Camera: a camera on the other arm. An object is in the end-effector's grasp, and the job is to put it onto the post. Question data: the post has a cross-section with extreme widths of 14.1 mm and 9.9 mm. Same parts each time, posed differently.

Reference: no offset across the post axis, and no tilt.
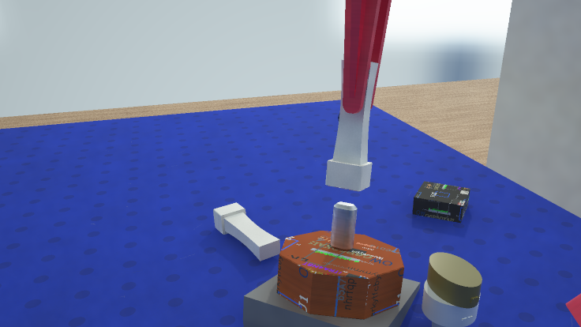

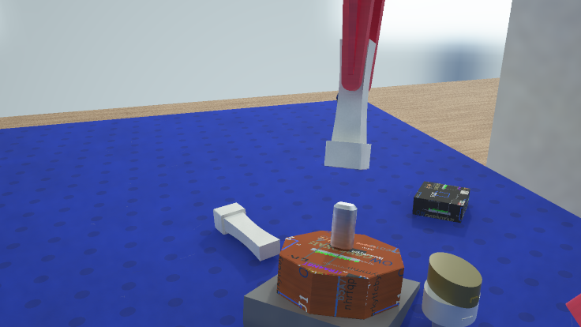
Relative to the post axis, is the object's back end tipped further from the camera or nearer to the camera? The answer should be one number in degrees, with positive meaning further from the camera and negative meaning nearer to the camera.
7
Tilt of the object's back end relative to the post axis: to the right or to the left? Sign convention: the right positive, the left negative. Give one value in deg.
-1
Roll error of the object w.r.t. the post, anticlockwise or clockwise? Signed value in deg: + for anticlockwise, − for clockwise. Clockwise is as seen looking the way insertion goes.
1
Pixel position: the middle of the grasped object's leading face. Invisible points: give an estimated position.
x=346, y=167
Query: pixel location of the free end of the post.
x=345, y=203
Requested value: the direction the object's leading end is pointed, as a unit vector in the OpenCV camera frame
[-0.08, 0.99, 0.14]

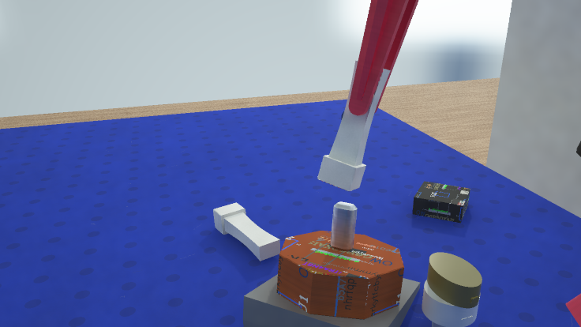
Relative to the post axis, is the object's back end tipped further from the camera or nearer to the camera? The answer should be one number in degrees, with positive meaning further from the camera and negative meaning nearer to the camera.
-2
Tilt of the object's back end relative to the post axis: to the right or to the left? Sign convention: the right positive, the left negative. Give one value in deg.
11
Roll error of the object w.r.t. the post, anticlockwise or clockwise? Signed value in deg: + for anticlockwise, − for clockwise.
0
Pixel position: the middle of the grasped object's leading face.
x=338, y=183
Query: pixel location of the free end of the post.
x=345, y=203
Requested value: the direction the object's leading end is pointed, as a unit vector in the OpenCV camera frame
[-0.26, 0.92, 0.30]
